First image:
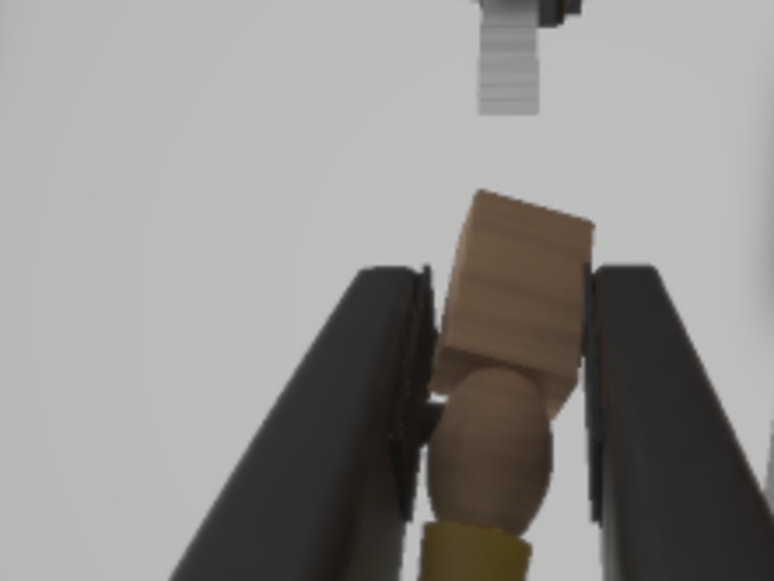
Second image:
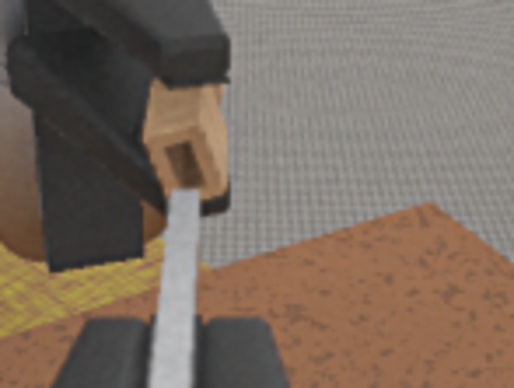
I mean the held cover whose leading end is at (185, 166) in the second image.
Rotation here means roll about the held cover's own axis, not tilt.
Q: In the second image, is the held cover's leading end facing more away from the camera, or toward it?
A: toward
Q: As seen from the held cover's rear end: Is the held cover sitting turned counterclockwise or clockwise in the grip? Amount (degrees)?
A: clockwise, 18 degrees
